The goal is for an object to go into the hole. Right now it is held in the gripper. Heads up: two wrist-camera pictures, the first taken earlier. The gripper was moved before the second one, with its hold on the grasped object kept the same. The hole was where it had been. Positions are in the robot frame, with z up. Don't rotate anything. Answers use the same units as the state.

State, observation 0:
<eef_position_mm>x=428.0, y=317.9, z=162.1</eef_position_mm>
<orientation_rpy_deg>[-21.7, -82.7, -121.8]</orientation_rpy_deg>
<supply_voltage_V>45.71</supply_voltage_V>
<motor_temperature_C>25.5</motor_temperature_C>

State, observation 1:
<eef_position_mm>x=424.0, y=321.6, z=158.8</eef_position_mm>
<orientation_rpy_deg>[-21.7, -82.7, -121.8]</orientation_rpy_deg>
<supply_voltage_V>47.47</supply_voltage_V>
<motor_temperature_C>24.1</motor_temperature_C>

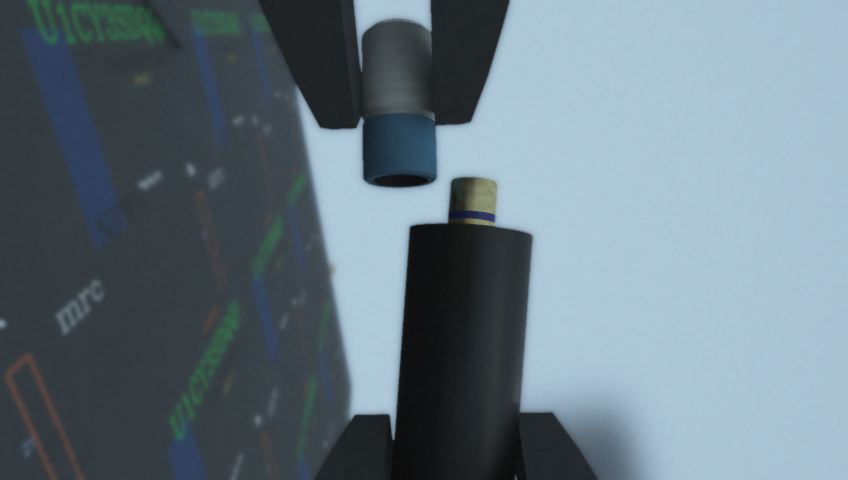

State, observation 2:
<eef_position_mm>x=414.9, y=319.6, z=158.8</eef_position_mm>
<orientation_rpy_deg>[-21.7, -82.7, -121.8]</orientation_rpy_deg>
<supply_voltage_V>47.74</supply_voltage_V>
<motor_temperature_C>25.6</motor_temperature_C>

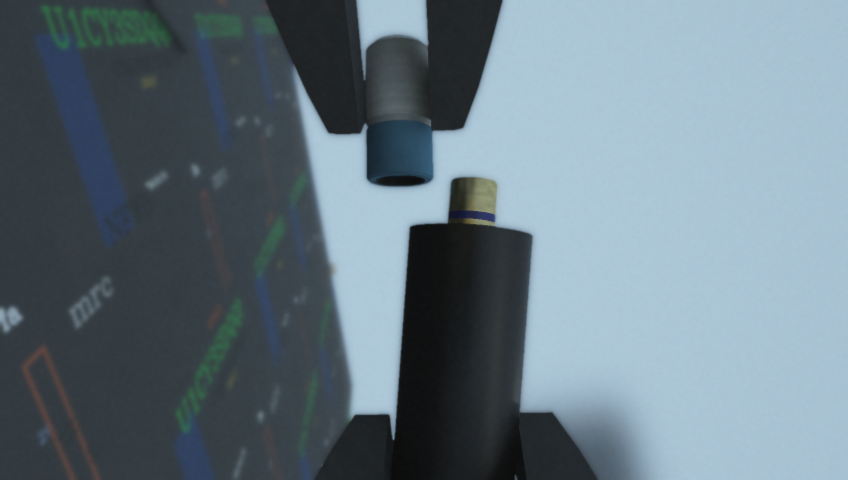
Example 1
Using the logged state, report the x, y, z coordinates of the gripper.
x=414.9, y=319.6, z=158.8
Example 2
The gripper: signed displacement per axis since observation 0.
x=-13.1, y=1.7, z=-3.3
